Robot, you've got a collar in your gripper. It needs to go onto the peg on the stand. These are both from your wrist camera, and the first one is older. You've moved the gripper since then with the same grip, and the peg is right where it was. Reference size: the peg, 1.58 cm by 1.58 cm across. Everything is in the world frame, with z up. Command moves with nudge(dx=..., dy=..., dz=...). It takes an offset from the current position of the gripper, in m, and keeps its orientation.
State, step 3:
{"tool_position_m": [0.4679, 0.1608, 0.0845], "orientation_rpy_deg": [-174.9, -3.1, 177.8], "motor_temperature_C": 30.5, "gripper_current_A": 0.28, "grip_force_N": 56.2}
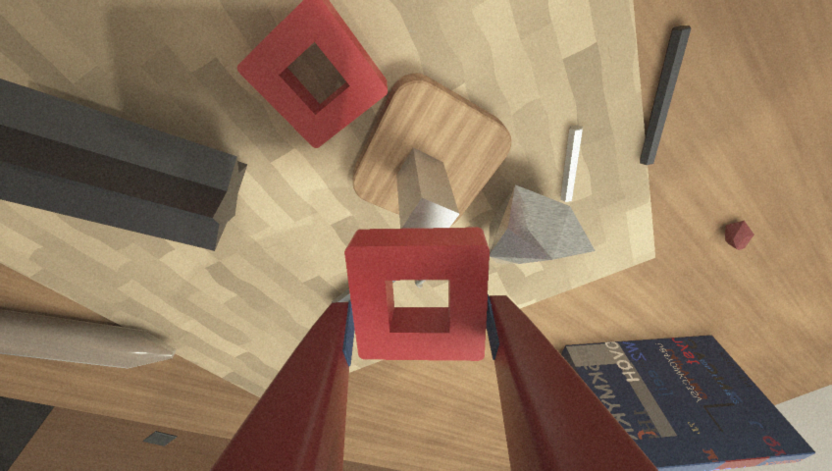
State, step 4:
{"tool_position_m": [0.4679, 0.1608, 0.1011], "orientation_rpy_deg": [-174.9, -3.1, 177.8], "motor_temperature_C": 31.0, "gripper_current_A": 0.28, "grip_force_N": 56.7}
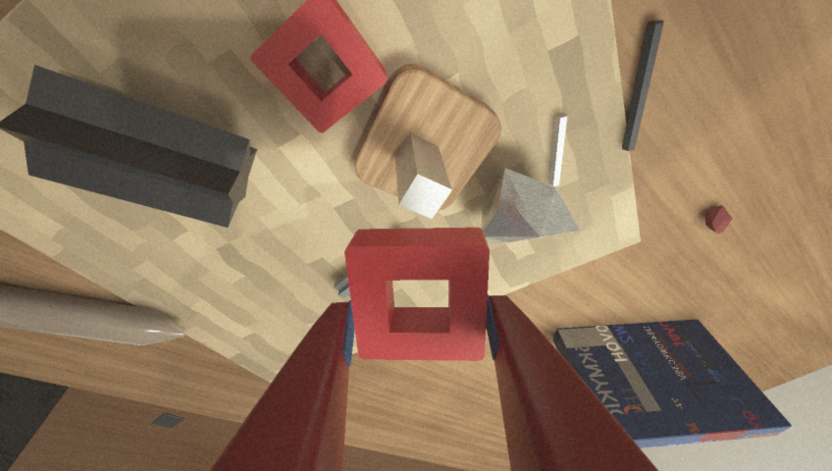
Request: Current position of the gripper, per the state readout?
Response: [0.4679, 0.1608, 0.1011]
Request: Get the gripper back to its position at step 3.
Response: nudge(dx=0.0000, dy=0.0000, dz=-0.0166)
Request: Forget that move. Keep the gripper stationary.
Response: nudge(dx=0.0000, dy=0.0000, dz=0.0000)
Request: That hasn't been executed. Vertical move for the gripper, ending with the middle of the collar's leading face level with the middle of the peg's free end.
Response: nudge(dx=0.0000, dy=0.0000, dz=-0.0382)
